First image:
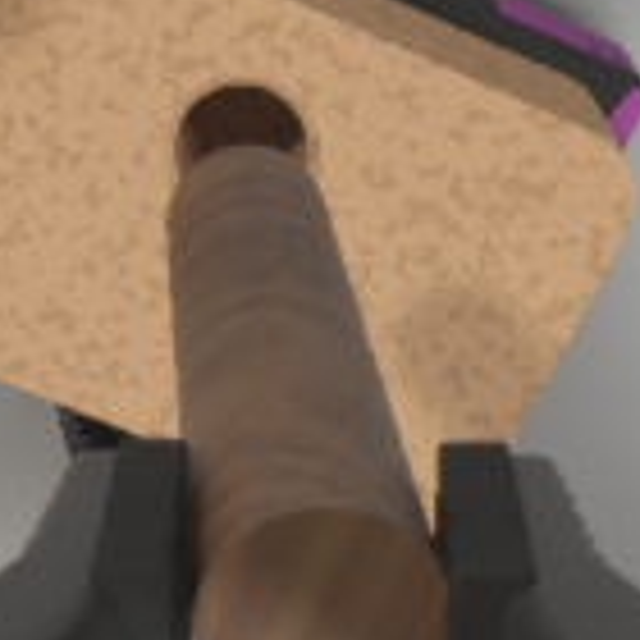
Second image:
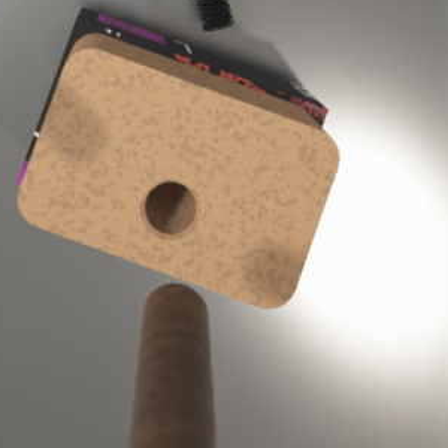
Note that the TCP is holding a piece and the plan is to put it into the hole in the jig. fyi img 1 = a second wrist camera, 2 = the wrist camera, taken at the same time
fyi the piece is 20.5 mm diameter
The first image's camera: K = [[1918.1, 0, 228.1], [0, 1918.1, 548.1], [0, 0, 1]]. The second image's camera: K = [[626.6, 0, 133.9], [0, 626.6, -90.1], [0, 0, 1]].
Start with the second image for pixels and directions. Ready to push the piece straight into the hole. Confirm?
No. Swing the piece's tail end 5 degrees right, pivoting on its tip. Move the piece 3.6 mm right and 6.5 mm closer to the camera. Then push it straight in.
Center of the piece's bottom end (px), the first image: [246, 225]
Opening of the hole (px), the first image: [240, 154]
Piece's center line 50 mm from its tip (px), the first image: [275, 373]
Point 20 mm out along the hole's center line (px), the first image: [235, 191]
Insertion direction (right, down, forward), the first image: [0.04, -0.45, 0.89]
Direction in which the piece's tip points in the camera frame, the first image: [-0.05, -0.45, 0.89]
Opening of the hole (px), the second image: [170, 209]
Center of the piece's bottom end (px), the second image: [175, 316]
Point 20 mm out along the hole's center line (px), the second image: [174, 234]
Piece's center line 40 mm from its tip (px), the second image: [173, 418]
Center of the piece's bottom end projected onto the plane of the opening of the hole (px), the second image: [164, 227]
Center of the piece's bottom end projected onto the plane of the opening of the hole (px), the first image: [260, 110]
